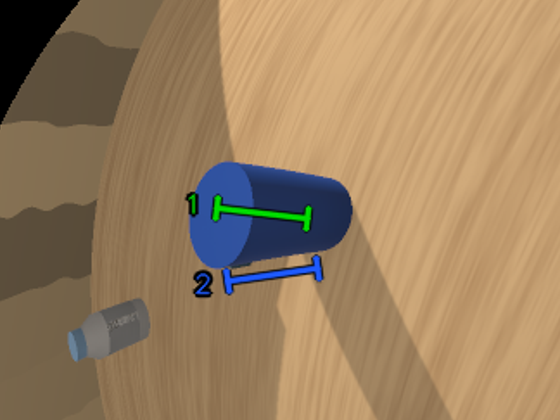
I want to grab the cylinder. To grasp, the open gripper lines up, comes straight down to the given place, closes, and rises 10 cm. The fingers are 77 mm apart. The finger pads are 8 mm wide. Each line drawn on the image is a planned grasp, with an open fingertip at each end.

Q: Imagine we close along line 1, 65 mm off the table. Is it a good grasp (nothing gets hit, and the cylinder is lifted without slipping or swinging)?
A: Yes.
